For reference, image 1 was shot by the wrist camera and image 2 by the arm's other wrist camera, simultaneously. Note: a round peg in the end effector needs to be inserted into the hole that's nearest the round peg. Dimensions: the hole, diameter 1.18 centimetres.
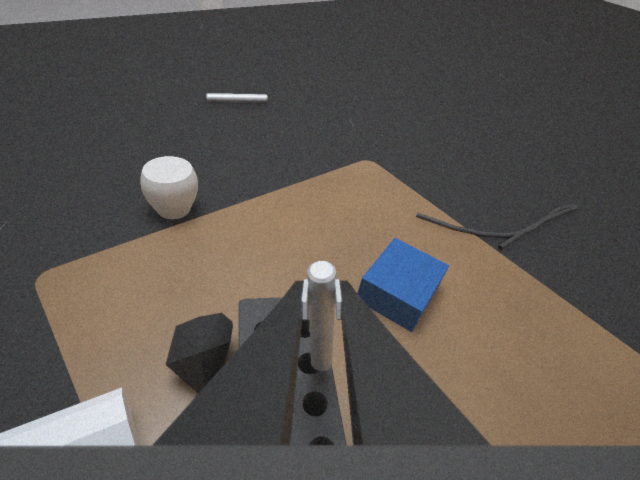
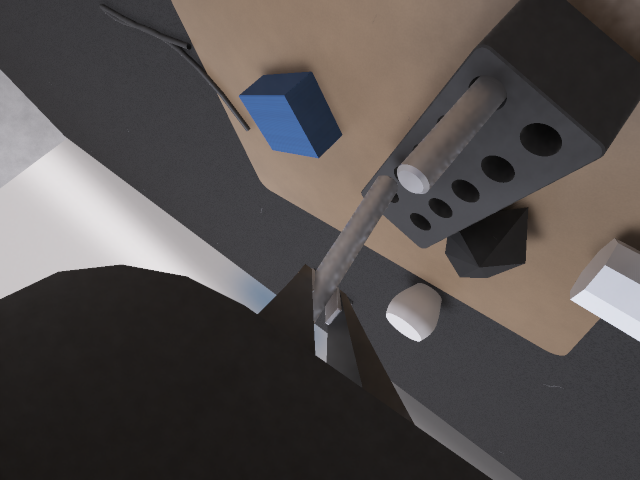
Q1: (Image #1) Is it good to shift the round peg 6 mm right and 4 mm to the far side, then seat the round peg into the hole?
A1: No. That move goes the wrong way. Tilt the round peg's rear end 7 degrees right and 4 degrees to the far side, pivoting on its tip. Shift the round peg 6 mm left and 4 mm to the far side. Then slide it straight in.
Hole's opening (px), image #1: (309, 363)
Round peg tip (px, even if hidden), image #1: (321, 362)
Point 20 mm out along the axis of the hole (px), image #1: (314, 340)
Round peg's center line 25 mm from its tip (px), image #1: (321, 333)
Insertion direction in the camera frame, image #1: [-0.13, 0.72, 0.69]
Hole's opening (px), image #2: (405, 177)
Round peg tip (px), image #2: (388, 181)
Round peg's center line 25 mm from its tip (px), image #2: (358, 228)
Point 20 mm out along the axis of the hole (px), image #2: (377, 208)
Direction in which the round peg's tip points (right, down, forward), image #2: [0.53, -0.78, 0.33]
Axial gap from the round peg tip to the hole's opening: 10 mm
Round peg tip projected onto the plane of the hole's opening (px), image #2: (403, 165)
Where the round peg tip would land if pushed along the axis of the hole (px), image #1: (318, 373)
